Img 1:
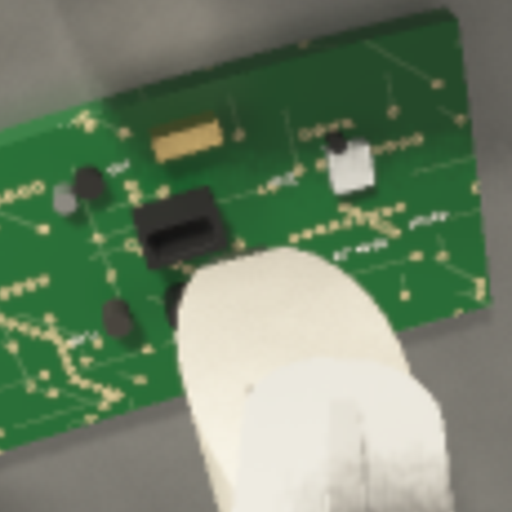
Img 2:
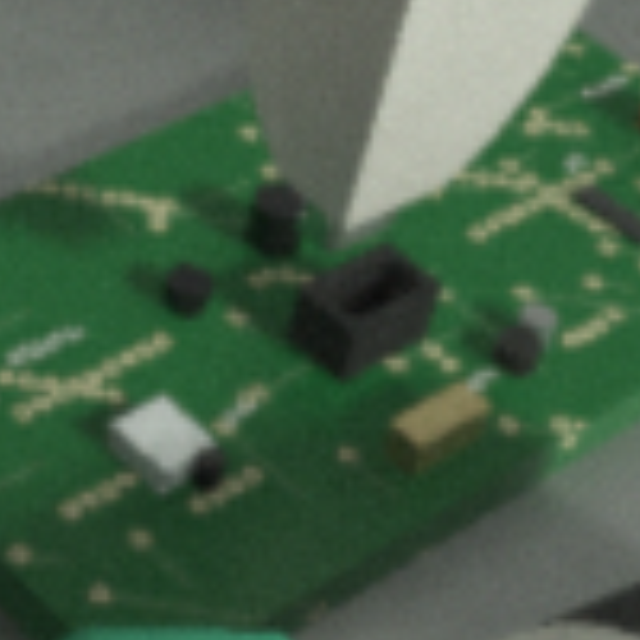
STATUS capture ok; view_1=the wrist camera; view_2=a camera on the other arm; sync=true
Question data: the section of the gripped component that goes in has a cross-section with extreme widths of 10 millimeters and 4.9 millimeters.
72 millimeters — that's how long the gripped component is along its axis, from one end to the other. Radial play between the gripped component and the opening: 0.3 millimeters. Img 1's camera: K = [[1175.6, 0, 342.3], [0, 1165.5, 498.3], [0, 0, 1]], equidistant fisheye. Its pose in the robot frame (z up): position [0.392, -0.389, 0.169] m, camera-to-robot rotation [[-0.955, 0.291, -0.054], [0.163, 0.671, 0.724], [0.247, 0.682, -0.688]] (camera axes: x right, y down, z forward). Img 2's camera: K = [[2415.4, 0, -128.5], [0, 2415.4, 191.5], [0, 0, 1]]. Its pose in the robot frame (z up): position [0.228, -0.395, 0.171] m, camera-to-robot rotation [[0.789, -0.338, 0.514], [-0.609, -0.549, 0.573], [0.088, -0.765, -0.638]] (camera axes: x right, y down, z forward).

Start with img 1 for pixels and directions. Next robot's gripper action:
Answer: Turn the gripped component 3 degrees anticlockwise, as seen from its tail end. Shift the gripped component 7.5 mm to the left. Then guide it straight in.
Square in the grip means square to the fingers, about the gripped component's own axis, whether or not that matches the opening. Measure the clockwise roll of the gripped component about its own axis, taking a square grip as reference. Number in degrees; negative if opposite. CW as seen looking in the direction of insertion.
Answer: -11
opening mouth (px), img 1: (182, 239)
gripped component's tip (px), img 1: (239, 263)
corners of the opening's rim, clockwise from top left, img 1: (146, 234), (209, 216), (217, 243), (155, 261)
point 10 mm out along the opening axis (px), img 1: (191, 271)
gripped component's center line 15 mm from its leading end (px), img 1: (260, 315)
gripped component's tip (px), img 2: (345, 226)
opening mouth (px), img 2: (371, 285)
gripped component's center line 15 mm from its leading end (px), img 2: (379, 110)
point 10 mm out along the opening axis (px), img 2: (393, 212)
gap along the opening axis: 11.6 mm
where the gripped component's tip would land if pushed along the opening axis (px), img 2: (321, 311)
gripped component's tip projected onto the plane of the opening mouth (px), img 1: (226, 226)
